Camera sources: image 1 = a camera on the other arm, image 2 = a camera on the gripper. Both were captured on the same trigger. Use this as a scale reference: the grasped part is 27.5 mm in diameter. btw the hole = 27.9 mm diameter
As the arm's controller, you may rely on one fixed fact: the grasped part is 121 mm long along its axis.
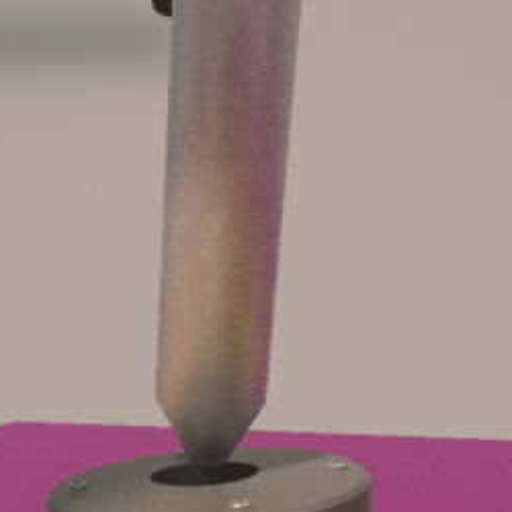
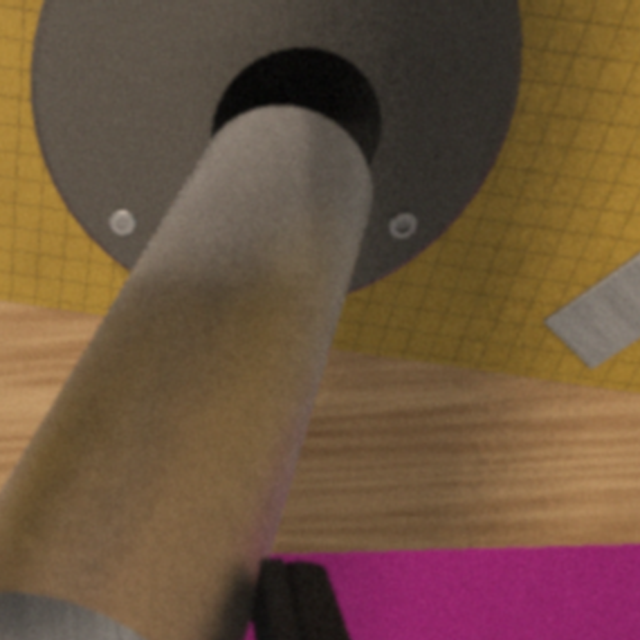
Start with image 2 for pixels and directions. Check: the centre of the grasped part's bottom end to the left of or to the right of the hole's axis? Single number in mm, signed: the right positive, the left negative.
+1

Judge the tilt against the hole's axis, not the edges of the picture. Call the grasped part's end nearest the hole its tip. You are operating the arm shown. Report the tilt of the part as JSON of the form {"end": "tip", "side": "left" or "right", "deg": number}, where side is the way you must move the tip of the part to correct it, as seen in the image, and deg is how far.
{"end": "tip", "side": "left", "deg": 11}

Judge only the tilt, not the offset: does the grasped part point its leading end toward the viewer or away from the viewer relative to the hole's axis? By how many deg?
away, 3°

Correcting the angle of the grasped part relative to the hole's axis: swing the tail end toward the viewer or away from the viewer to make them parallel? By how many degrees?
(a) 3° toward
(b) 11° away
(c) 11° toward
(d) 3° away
d

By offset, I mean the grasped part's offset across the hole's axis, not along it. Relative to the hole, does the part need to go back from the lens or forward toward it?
Forward toward the lens, 2 mm.

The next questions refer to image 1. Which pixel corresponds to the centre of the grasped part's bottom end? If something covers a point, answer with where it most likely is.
[206, 459]

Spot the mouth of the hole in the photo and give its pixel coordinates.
[204, 473]

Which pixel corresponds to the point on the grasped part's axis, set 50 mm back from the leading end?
[220, 259]

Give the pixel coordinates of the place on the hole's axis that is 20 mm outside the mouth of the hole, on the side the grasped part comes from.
[198, 394]

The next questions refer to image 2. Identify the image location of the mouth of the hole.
[295, 133]

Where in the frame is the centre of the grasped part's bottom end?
[299, 153]

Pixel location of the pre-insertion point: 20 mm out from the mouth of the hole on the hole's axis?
[297, 188]

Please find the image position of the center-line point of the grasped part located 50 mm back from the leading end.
[234, 302]

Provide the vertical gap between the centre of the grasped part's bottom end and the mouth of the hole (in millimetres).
3 mm

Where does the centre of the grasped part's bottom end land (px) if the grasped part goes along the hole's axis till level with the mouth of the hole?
[299, 146]

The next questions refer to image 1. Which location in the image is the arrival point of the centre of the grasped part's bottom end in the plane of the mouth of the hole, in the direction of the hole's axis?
[207, 471]
